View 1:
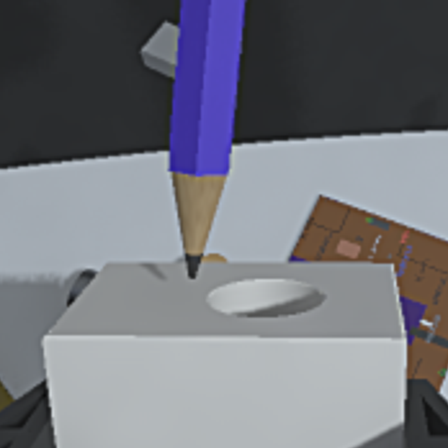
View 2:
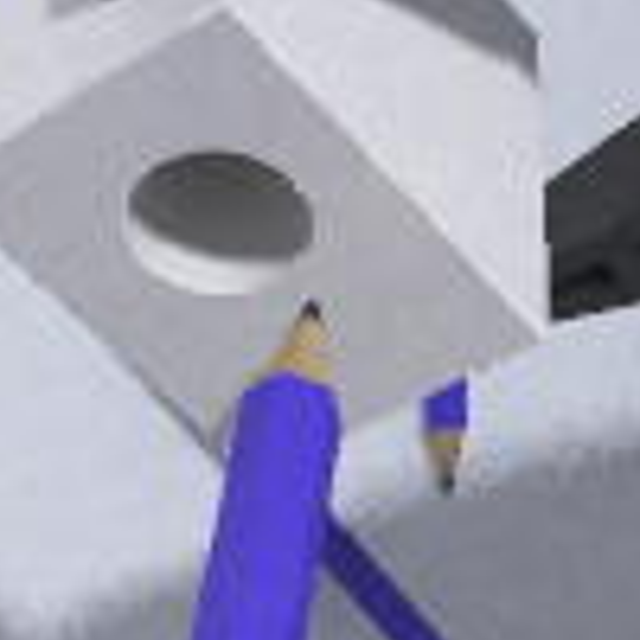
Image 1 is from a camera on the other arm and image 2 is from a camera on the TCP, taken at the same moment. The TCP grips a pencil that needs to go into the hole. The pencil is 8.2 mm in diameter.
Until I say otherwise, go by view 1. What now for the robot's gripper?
Tilt the pencil's tail end 6° left, pivoting on its leading end. Move the pencil 9.2 mm right. Then slide it straight in.
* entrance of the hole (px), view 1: [266, 297]
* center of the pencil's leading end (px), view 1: [192, 278]
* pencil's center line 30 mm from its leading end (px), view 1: [210, 34]
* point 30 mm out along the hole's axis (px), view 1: [263, 59]
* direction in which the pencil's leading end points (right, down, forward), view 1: [-0.11, 0.94, 0.33]
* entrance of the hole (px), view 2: [218, 224]
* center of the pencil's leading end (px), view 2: [313, 304]
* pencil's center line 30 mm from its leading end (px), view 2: [265, 553]
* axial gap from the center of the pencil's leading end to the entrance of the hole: 3.3 mm
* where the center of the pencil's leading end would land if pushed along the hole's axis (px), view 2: [314, 277]
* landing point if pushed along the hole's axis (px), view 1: [193, 303]
